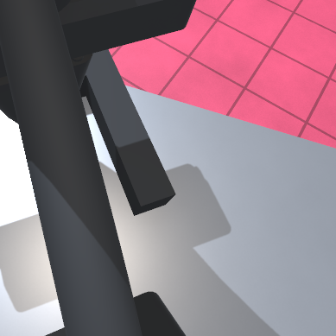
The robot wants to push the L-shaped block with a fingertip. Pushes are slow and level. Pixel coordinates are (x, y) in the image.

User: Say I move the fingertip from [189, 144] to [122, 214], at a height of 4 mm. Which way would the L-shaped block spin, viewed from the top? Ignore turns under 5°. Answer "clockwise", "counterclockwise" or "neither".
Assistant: clockwise
